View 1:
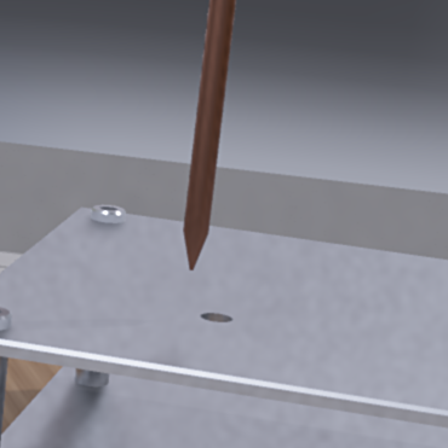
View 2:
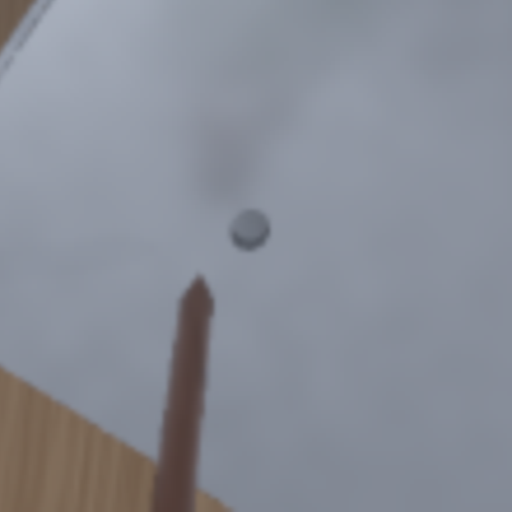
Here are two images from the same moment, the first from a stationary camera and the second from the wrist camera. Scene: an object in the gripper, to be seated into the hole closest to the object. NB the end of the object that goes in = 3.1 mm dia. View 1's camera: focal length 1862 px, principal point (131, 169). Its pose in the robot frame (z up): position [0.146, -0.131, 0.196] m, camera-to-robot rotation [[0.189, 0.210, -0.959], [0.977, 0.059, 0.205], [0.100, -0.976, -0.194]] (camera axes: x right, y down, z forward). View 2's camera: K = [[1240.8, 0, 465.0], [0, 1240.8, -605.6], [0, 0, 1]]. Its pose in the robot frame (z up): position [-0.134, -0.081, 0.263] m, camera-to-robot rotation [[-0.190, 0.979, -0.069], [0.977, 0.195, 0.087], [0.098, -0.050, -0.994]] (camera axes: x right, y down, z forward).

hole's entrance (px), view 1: (216, 317)
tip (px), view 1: (191, 270)
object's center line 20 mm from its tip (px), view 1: (211, 100)
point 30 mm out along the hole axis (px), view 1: (244, 67)
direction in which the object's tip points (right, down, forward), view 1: [-0.11, 0.99, 0.10]
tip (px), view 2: (199, 275)
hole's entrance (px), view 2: (249, 229)
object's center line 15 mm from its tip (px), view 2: (187, 381)
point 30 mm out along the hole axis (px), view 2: (218, 485)
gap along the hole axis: 5.9 mm
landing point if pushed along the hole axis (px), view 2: (206, 235)
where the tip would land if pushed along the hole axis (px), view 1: (186, 318)

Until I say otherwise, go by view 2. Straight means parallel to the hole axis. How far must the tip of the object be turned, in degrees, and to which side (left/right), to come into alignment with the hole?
2.0 degrees, right

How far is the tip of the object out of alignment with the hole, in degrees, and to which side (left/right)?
2.0 degrees, left

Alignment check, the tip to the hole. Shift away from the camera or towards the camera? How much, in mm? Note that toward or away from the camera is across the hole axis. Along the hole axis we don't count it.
0.9 mm towards

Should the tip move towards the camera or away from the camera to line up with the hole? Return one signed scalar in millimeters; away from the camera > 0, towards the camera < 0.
-0.9

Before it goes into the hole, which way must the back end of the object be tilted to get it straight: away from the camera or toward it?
The back end must be tilted 5.1° away from the camera.
